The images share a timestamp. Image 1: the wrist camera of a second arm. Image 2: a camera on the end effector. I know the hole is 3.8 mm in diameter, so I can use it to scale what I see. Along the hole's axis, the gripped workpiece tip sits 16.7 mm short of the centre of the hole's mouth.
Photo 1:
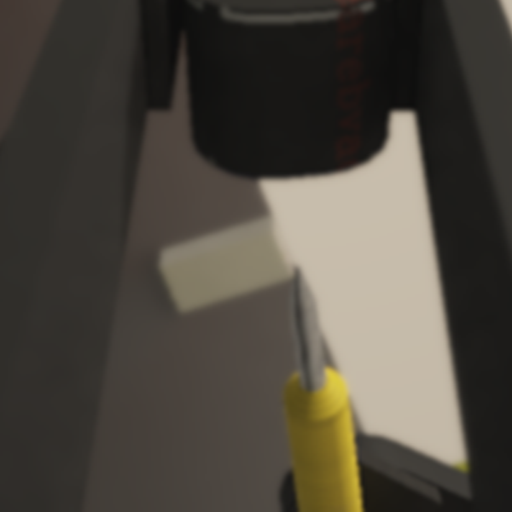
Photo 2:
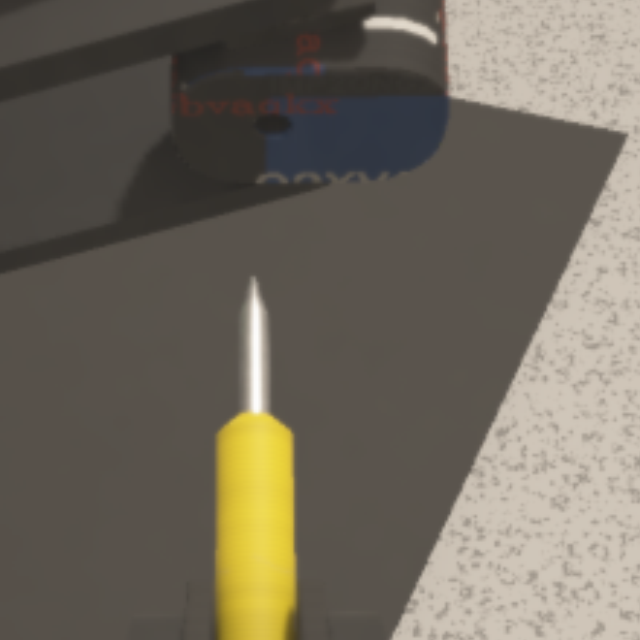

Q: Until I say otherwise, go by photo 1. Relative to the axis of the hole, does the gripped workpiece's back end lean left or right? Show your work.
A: Tip at (298, 266)
30 mm back along its center line: (325, 475)
If it were straight, that would be at (299, 480)
The difference has a component of 26.2 px right
At about 8.78 px/mm, that's 26.2 / 8.78 = 3.0 mm
Its back end leans asin(3.0 / 30) = 6° that way, so its tip points left
Final answer: right

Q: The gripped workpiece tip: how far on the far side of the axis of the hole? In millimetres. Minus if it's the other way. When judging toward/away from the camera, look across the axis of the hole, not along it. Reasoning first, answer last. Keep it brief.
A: Photo 1: tip at (298, 266), hole at (296, 116)
Photo 2: tip at (253, 278), hole at (272, 127)
Let g be the gap along the axis, d the offset away from photo 1's camera, and s the offset to the right in photo 1
s ≈ 0.0 mm
In photo 1 it looks 15.2 mm out along the axis: 0.84 g - 0.54 d = 15.2
In photo 2 it looks -2.1 mm across the axis (right is positive): 0.99 d - 0.12 s = -2.1
Solving: g = 16.7 mm, d = -2.1 mm
Final answer: -2.1

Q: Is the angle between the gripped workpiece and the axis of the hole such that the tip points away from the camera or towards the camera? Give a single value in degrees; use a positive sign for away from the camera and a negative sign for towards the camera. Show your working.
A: Tip at (298, 266)
30 mm back along its center line: (325, 475)
If it were straight, that would be at (299, 480)
The difference has a component of 3.8 px away from the camera
At about 7.78 px/mm, that's 3.8 / 7.78 = 0.5 mm
Its back end leans asin(0.5 / 30) = 1° that way, so its tip points towards the camera
Final answer: -1
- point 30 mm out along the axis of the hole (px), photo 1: (298, 351)
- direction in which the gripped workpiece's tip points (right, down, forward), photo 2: [0.00, -0.95, 0.32]
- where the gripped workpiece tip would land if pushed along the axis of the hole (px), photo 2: (252, 128)
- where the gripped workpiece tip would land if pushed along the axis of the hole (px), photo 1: (297, 128)

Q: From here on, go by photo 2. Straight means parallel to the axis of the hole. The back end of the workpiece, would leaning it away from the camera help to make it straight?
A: Yes

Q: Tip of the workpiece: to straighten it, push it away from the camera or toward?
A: Toward
